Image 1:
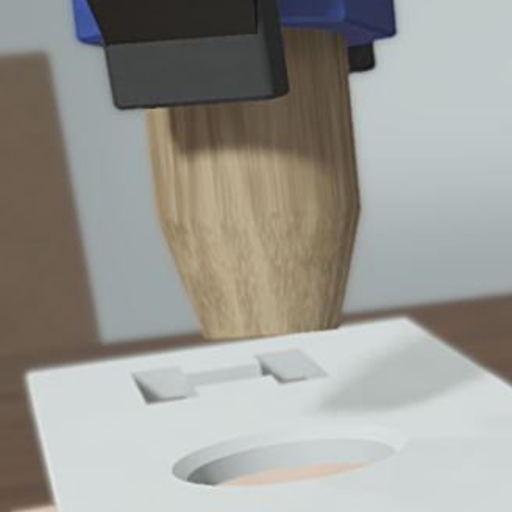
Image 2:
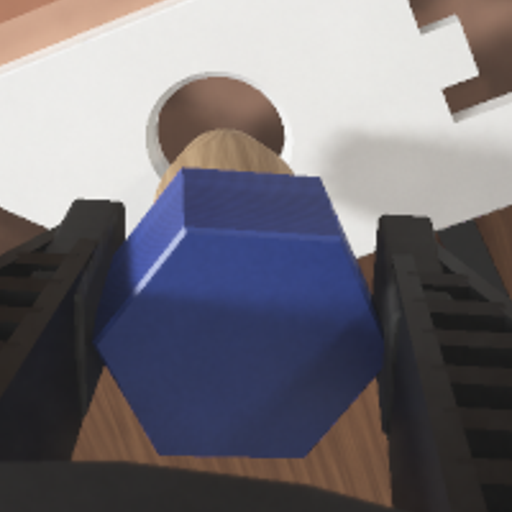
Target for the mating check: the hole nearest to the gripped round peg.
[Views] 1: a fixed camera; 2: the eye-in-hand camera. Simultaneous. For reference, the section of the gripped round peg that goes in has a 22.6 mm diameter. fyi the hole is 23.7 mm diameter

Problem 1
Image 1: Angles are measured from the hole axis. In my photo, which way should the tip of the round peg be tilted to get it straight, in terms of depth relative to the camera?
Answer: Away from the camera
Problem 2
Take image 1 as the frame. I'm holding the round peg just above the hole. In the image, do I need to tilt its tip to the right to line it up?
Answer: Yes
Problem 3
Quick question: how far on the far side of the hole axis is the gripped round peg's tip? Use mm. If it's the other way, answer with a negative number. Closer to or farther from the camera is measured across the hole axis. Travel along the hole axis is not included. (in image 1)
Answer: 2.2
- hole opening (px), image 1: (290, 453)
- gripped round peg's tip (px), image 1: (272, 333)
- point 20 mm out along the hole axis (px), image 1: (263, 281)
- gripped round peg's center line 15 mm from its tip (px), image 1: (259, 200)
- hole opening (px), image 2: (218, 141)
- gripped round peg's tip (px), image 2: (223, 170)
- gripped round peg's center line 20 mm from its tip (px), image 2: (231, 229)
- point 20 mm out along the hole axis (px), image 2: (205, 189)
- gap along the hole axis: 13.7 mm
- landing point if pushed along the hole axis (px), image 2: (231, 139)
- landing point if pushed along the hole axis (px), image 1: (290, 448)
